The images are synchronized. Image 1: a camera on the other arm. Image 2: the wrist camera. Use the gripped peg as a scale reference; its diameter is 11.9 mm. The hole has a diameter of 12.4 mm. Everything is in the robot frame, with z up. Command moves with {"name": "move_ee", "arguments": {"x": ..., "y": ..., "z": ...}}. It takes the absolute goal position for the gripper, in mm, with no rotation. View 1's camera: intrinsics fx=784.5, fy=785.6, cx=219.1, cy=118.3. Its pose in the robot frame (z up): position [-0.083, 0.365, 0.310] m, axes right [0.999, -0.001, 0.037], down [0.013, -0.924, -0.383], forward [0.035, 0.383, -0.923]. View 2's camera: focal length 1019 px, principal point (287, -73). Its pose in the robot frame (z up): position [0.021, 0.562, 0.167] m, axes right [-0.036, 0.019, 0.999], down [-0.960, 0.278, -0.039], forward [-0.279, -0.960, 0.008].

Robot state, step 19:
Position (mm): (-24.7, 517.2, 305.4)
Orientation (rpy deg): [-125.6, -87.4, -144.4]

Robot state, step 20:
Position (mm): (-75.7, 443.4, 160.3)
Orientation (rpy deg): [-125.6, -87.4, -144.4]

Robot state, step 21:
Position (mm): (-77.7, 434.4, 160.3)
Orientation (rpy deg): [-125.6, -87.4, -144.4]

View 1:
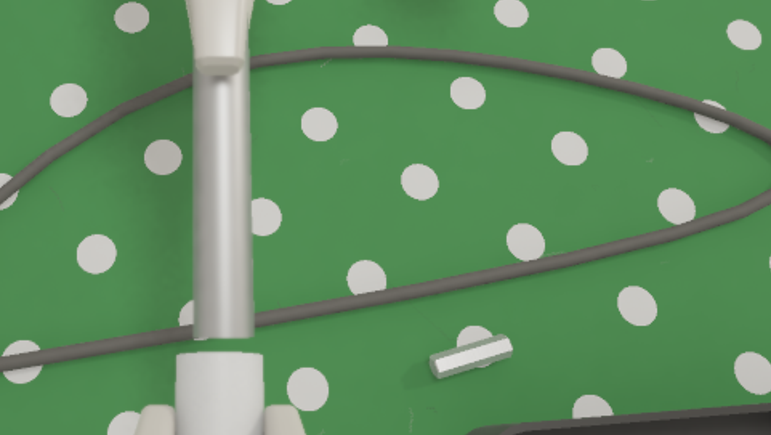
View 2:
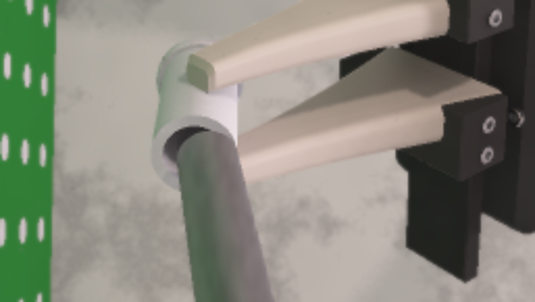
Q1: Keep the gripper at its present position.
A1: {"name": "move_ee", "arguments": {"x": -77.7, "y": 434.4, "z": 160.3}}
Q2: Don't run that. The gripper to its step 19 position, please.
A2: {"name": "move_ee", "arguments": {"x": -24.7, "y": 517.2, "z": 305.4}}
